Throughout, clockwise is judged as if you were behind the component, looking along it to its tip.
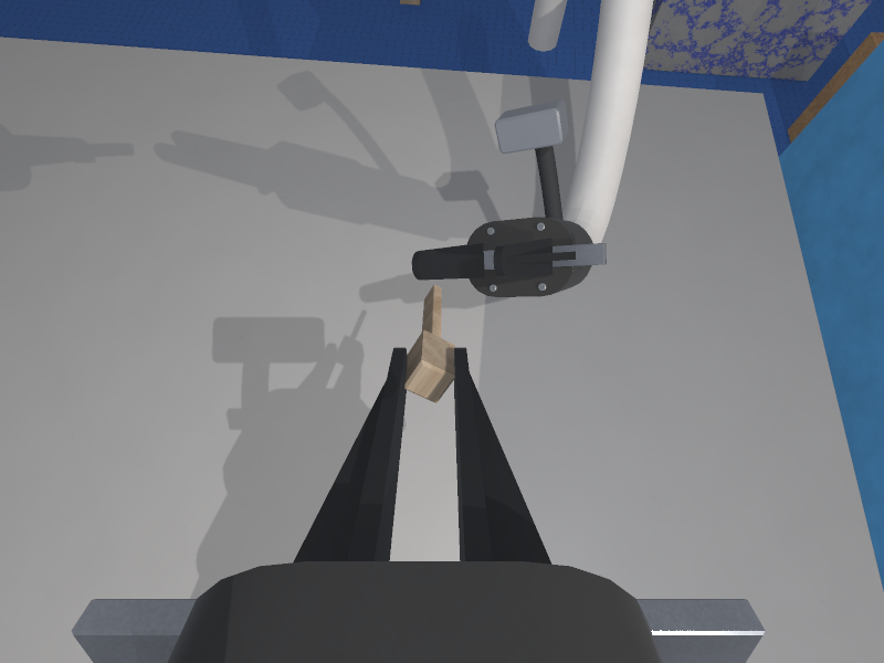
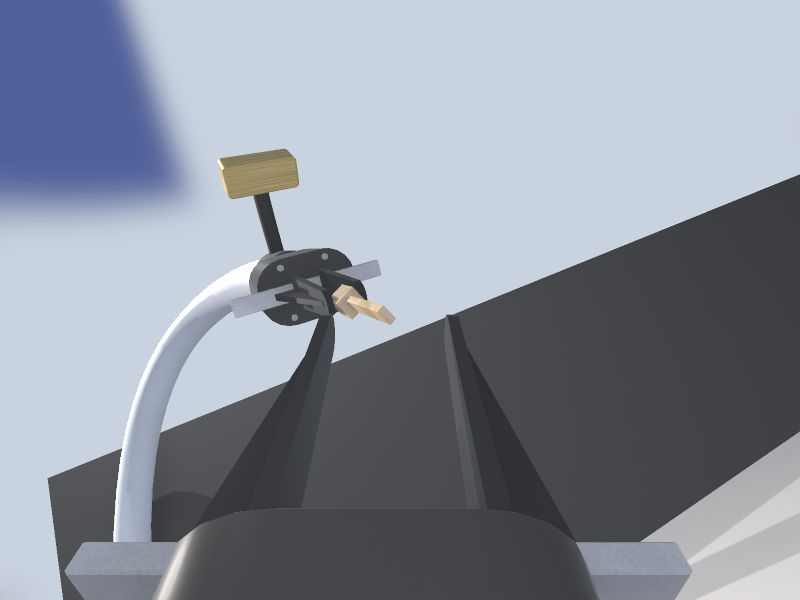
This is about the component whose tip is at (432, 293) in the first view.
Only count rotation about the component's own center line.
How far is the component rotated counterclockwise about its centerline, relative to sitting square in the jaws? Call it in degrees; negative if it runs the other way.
-30

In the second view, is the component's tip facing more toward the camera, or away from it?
Toward
